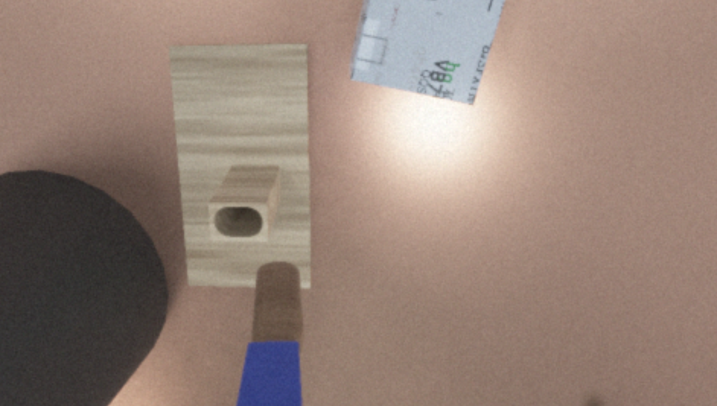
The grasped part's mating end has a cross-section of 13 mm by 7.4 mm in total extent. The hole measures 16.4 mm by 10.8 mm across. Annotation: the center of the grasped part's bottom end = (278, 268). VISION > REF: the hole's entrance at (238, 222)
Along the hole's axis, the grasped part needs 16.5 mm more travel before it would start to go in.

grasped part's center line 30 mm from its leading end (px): (277, 323)
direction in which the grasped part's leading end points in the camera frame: [-0.01, -0.32, 0.95]
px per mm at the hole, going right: 3.0
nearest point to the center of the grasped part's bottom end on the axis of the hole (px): (229, 242)
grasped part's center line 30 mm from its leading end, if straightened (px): (265, 321)
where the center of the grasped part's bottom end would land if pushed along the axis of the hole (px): (283, 245)
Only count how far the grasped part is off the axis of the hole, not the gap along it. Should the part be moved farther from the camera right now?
No
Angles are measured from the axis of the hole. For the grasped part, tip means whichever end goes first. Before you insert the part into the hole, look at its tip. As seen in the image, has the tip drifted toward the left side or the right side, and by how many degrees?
The left side, 6 degrees
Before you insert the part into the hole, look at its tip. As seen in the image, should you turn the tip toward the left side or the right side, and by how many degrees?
The right side, 6 degrees
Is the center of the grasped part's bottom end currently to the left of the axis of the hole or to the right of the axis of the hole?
right
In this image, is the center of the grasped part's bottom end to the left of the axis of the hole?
no
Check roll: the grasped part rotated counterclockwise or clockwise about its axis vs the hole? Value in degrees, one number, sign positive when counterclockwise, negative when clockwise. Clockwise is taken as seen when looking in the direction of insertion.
0
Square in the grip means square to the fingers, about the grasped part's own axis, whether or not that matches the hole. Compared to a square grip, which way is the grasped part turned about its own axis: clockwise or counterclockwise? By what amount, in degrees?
0°
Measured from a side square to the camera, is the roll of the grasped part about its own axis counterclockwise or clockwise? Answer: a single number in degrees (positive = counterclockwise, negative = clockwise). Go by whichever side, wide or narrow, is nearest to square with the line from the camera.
2
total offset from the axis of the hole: 16.9 mm
